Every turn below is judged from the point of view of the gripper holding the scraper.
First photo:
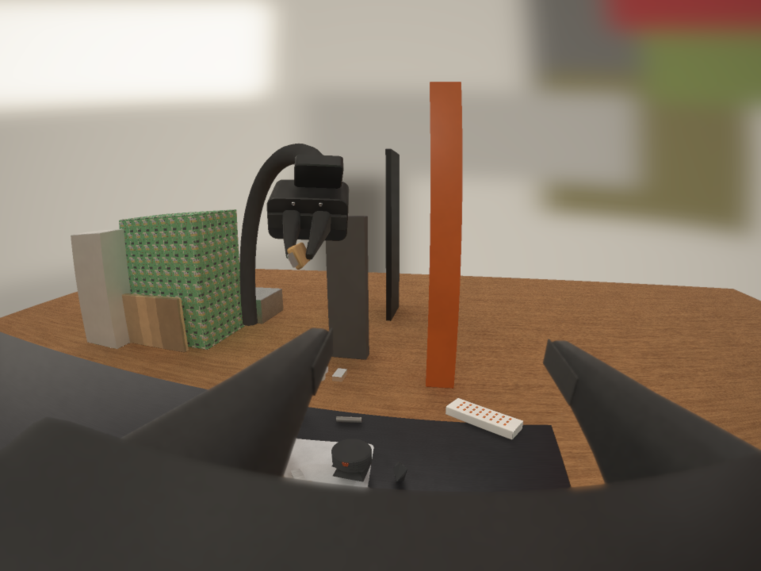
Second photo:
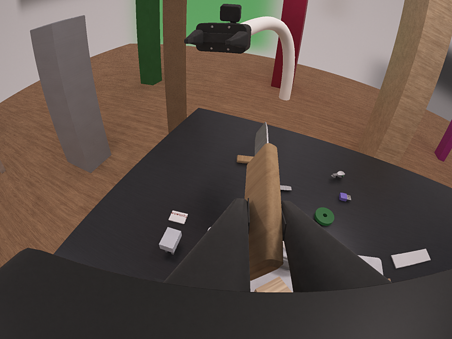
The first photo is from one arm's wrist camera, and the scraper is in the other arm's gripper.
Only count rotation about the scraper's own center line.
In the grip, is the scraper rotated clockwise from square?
yes
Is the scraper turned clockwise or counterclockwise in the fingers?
clockwise
